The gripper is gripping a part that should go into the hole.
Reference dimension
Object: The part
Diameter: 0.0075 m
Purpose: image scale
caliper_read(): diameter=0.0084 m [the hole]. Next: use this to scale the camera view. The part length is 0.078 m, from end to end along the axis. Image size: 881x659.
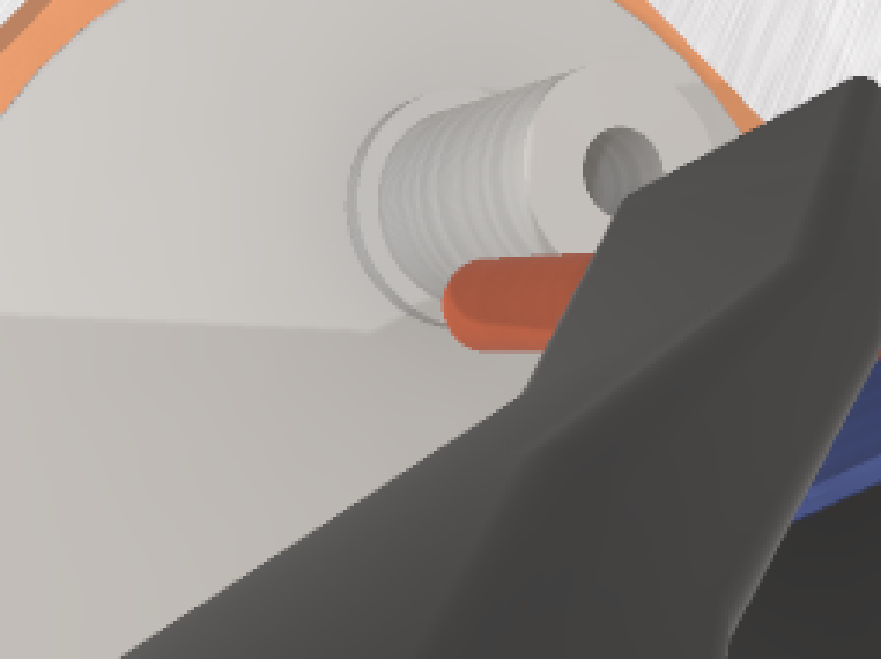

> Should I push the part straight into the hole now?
No. Swing the part's rear end 3.6 degrees up in the image, pivoting on its tip. Shift the part 8.7 mm up in the image and 20.1 mm away from the camera. Then slide it straight in.
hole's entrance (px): (624, 173)
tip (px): (485, 304)
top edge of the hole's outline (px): (614, 127)
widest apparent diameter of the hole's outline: 94 px
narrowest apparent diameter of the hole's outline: 79 px
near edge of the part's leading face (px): (443, 314)
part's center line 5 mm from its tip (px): (517, 304)
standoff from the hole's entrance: 7.7 mm
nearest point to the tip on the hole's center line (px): (671, 162)
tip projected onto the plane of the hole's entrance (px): (440, 311)
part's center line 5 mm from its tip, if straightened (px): (517, 300)
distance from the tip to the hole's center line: 21.9 mm
